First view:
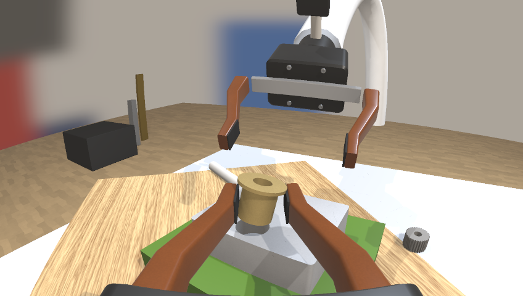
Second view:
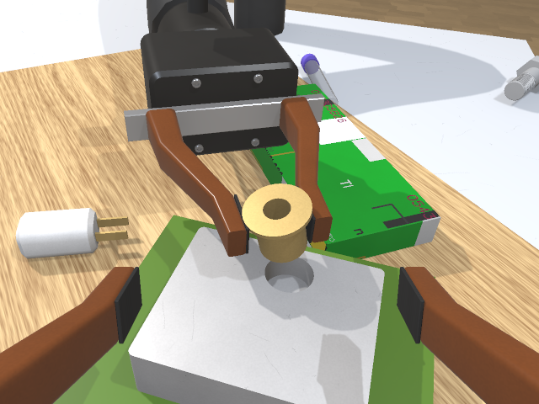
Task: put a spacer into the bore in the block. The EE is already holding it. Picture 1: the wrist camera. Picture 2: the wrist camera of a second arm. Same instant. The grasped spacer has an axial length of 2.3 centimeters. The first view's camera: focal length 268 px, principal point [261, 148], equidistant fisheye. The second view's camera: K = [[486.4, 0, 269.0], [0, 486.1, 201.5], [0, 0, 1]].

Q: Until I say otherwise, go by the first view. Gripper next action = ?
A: Swing the spacer's back end 12.7° left and 3.4° toward the camera, pivoting on its bottom. Move the spacer 1.3 mm left and 7.4 mm away from the camera. Then guide it straight in.
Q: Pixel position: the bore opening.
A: [252, 226]
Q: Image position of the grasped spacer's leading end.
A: [254, 216]
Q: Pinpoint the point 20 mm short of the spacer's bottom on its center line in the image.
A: [261, 186]
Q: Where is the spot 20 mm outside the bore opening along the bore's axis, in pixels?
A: [252, 199]
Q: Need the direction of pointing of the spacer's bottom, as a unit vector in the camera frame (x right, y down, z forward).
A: [-0.22, 0.95, 0.23]
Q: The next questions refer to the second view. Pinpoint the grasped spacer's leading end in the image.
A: [283, 243]
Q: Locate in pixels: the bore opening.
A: [289, 273]
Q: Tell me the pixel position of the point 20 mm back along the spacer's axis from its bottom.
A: [277, 213]
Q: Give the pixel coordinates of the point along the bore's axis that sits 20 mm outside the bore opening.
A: [293, 241]
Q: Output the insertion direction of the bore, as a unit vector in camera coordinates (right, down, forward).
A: [-0.06, 0.77, 0.64]
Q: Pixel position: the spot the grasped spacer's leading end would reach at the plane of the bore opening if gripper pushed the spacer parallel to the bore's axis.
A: [281, 262]
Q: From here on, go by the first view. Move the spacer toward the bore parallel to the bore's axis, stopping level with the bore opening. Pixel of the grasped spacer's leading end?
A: [254, 232]
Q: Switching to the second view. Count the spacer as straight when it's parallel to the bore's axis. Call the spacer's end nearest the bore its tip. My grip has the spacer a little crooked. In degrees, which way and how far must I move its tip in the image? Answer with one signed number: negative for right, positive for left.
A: 10.1°
